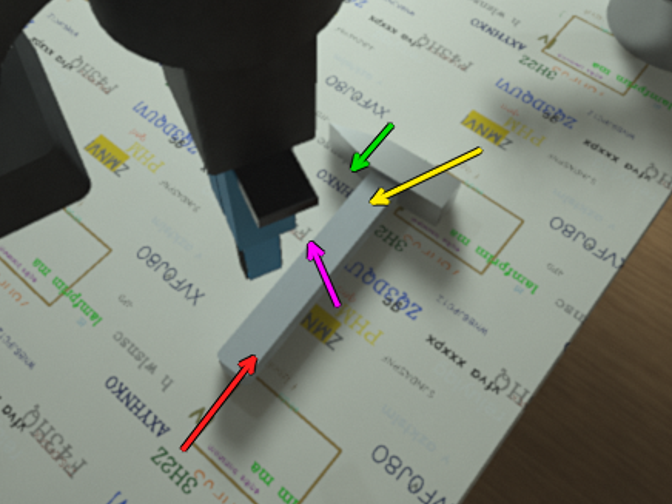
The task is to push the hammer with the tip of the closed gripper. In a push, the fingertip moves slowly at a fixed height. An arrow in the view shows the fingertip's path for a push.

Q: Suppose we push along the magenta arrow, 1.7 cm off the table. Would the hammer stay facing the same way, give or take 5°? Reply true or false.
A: false
